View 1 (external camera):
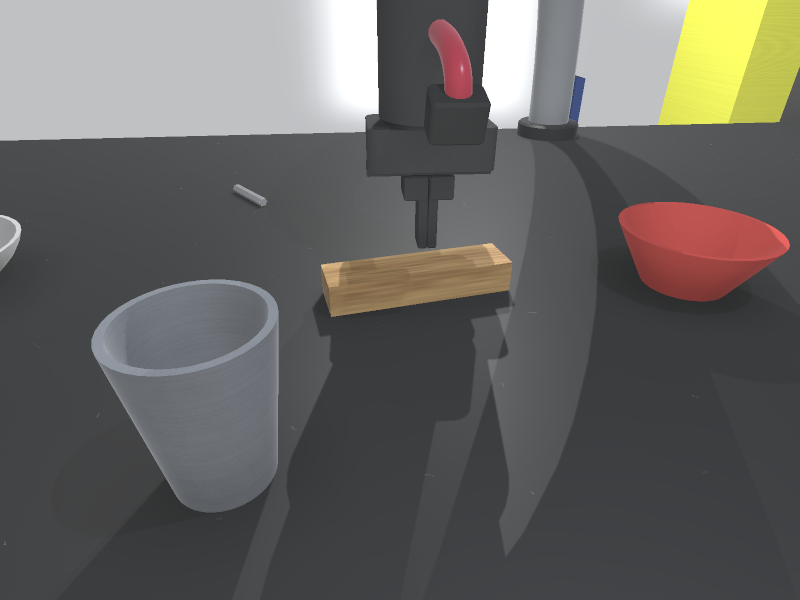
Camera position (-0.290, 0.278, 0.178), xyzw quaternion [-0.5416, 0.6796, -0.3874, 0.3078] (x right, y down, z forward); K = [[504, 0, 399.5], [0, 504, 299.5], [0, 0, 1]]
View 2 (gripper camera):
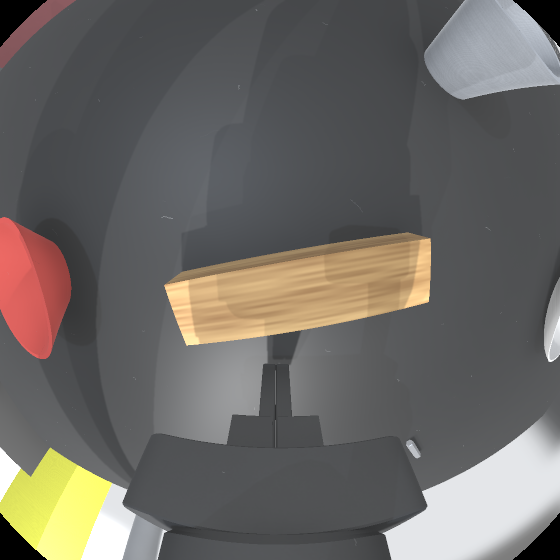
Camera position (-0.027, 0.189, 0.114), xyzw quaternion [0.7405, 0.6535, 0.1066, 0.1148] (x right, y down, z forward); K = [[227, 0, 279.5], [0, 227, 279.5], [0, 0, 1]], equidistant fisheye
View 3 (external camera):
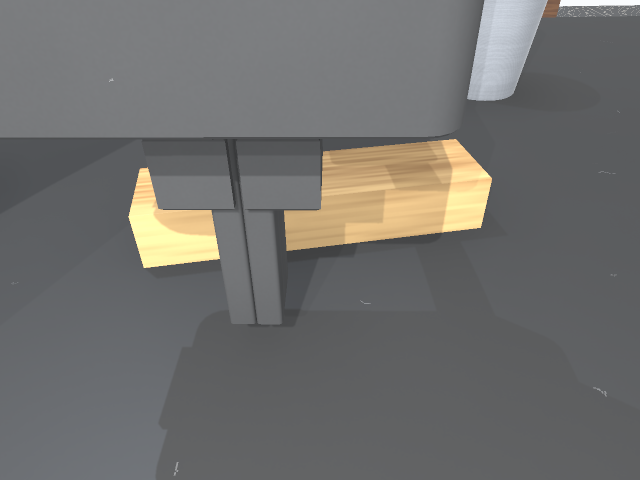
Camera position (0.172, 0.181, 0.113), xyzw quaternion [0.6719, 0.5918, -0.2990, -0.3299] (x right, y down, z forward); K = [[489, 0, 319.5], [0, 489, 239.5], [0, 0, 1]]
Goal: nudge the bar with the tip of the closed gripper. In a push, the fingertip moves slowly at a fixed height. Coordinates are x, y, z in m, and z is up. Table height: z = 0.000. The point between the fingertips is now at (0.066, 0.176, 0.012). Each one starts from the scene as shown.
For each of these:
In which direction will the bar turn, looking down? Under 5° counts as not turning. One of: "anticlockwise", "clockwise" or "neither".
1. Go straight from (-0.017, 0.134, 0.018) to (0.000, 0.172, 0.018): anticlockwise
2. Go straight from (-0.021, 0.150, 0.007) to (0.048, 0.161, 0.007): anticlockwise
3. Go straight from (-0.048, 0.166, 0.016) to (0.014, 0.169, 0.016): anticlockwise
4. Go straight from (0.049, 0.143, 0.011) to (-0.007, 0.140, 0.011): clockwise
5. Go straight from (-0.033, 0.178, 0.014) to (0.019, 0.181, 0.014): anticlockwise
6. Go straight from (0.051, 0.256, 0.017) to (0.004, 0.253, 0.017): anticlockwise
